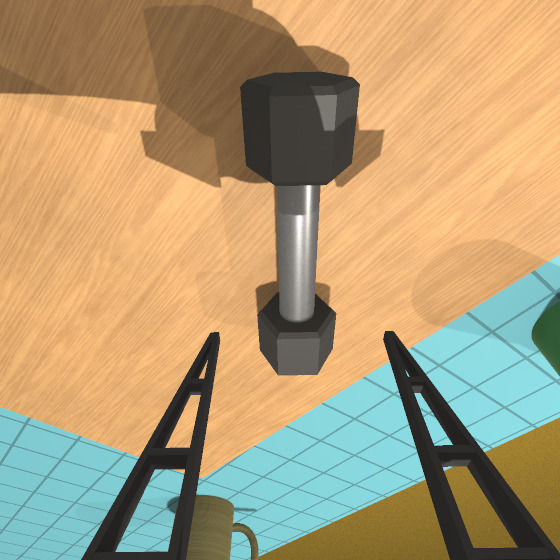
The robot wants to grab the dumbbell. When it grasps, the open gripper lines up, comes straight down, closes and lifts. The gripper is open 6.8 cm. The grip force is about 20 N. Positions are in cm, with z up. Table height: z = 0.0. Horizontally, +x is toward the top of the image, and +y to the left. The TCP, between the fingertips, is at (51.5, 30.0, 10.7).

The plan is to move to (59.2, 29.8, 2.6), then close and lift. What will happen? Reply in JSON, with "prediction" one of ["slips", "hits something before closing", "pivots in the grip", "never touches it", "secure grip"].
{"prediction": "slips"}
